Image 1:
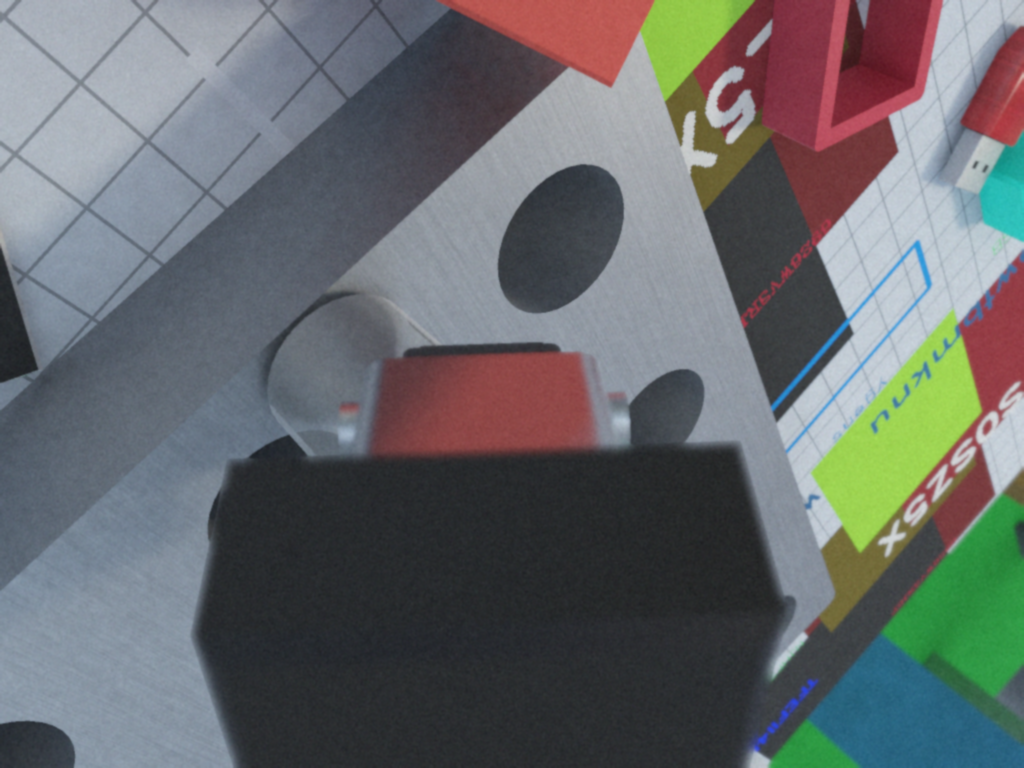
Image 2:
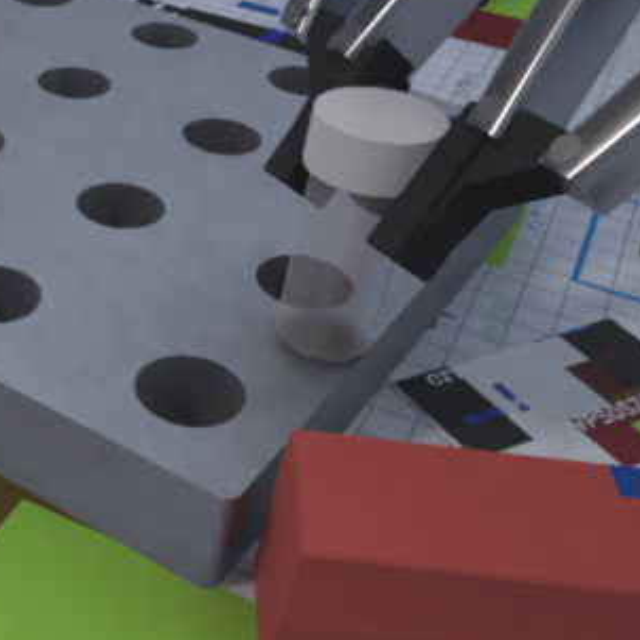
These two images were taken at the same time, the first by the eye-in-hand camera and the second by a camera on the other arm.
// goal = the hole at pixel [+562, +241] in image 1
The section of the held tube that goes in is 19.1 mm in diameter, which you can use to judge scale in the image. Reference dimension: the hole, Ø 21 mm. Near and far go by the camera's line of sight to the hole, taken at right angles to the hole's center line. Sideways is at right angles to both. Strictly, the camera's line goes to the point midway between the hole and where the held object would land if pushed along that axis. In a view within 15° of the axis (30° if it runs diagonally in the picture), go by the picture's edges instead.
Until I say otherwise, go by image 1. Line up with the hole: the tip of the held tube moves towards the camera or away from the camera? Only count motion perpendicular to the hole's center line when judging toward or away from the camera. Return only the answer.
Away

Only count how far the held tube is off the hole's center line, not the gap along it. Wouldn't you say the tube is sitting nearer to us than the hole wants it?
Yes

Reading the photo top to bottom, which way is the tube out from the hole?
Toward the bottom

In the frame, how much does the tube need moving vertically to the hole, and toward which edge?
29 mm, toward the top edge

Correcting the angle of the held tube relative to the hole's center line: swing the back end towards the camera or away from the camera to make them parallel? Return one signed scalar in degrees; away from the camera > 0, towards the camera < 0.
-0.9
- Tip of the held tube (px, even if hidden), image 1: (337, 363)
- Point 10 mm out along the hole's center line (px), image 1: (614, 275)
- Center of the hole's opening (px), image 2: (190, 390)
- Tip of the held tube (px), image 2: (322, 335)
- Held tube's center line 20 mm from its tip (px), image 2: (346, 247)
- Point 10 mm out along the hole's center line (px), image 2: (198, 346)
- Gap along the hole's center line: 0 mm
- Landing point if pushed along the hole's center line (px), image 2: (322, 336)
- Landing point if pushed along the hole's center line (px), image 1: (336, 361)
